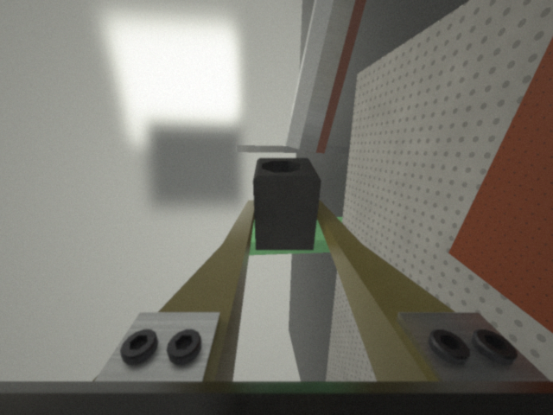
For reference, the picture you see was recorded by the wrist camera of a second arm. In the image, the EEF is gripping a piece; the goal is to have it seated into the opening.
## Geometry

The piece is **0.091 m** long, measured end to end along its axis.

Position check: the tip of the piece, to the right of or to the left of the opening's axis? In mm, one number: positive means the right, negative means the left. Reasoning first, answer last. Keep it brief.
Leading end at (304, 148), opening at (281, 166)
Gap along the axis ≈ 9.9 mm
Pushed straight in, it lands at (302, 166)
Its miss has a component of 21.4 px to the right
Scale that way ≈ 1.76 px/mm
Offset = 21.4 / 1.76 = 12.2 mm
=> 12.2
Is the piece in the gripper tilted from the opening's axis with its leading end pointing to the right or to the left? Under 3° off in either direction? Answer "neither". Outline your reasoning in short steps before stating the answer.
Leading end at (304, 148)
50 mm back along its center line: (329, 41)
If it were straight, that would be at (311, 35)
The difference has a component of 19.8 px to the right
At about 2.21 px/mm, that's 19.8 / 2.21 = 9.0 mm
Its back end leans asin(9.0 / 50) = 10° that way, so its leading end points to the left
=> Left
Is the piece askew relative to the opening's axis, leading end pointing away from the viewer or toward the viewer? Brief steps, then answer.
If it were straight, the piece would be seen about 78° from end-on
It's seen about 86° from end-on
Its back end leans 86 - 78 = 8° away from the viewer, so its leading end points toward the viewer
=> Toward
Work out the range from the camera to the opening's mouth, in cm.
13.0 cm
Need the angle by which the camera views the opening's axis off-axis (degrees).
73
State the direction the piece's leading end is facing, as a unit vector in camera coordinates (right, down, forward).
[-0.19, 0.92, 0.35]
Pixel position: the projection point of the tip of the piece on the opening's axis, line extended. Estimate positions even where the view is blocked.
(281, 148)
